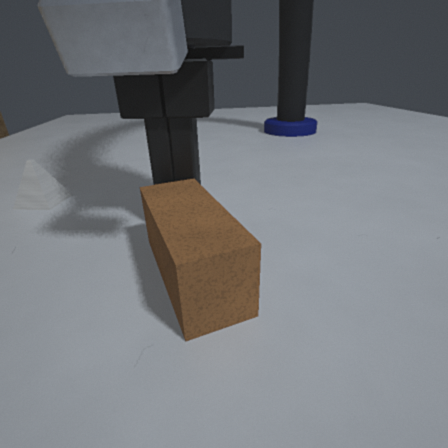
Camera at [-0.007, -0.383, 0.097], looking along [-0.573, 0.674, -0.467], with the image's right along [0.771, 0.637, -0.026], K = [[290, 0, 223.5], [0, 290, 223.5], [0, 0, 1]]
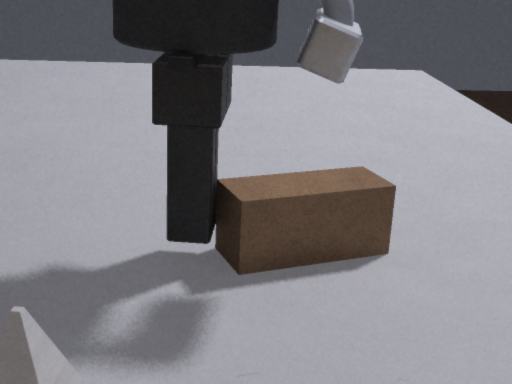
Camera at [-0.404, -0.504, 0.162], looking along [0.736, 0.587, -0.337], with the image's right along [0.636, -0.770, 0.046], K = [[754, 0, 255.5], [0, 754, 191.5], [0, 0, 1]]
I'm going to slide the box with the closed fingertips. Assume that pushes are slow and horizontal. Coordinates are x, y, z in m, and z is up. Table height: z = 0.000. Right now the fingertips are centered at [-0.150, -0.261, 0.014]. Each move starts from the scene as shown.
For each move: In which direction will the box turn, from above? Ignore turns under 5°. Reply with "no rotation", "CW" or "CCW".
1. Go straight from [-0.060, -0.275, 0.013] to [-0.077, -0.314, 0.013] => CW
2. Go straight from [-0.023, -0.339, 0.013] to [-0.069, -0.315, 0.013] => no rotation
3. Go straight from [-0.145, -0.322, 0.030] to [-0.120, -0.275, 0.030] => CW
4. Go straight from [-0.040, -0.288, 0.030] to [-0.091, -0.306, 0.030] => CW
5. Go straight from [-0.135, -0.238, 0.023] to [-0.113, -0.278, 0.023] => CCW
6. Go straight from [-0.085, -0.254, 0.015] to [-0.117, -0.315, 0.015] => CCW
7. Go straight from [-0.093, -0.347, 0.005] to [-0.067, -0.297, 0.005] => CCW
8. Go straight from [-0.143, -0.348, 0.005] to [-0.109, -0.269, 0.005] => CW
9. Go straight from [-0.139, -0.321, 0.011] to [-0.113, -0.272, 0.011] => CW
